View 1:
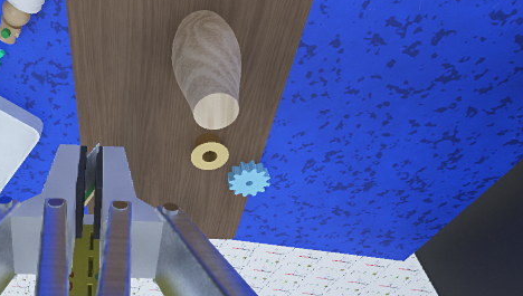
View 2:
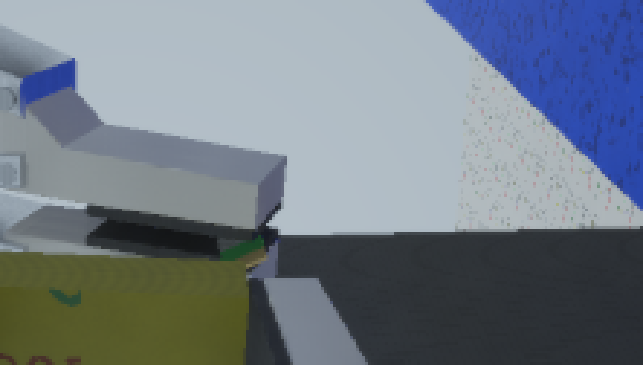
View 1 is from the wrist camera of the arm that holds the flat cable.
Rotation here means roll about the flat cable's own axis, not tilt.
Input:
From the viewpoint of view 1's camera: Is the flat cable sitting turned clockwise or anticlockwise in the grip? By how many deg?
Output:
Clockwise, 28°

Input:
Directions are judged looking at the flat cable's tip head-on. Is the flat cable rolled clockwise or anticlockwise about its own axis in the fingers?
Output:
Anticlockwise

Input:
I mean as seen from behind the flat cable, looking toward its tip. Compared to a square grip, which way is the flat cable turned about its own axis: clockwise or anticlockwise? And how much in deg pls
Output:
Clockwise, 28°

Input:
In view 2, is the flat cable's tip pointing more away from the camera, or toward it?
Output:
Toward
